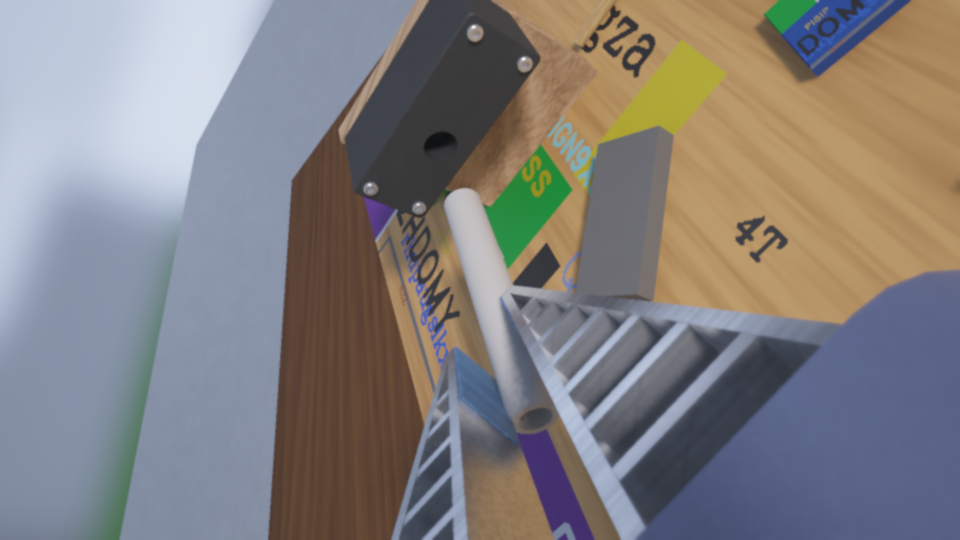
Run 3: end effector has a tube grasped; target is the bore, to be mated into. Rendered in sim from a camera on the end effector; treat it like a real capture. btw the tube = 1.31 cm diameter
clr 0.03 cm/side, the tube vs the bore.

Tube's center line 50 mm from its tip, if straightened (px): [502, 307]
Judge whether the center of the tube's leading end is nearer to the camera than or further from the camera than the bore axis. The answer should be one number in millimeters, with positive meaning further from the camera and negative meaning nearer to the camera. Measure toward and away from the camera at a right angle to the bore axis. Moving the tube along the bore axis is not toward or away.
-1
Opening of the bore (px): [440, 146]
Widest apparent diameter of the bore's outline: 35 px
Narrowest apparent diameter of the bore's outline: 29 px
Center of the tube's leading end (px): [462, 204]
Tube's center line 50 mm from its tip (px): [496, 302]
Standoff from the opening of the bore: 38 mm
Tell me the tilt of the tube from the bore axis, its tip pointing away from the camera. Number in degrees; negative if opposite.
+3
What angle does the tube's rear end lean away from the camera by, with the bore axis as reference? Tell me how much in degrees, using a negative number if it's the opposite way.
-3
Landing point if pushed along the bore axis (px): [440, 145]
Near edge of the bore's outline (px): [435, 132]
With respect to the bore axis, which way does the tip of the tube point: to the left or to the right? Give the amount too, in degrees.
Right, 1°
